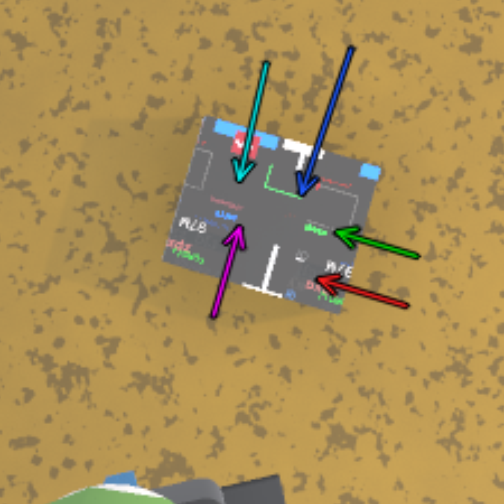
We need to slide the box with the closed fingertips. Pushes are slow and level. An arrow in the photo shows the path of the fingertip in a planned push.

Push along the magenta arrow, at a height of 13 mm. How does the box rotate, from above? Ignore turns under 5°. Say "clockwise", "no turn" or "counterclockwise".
clockwise
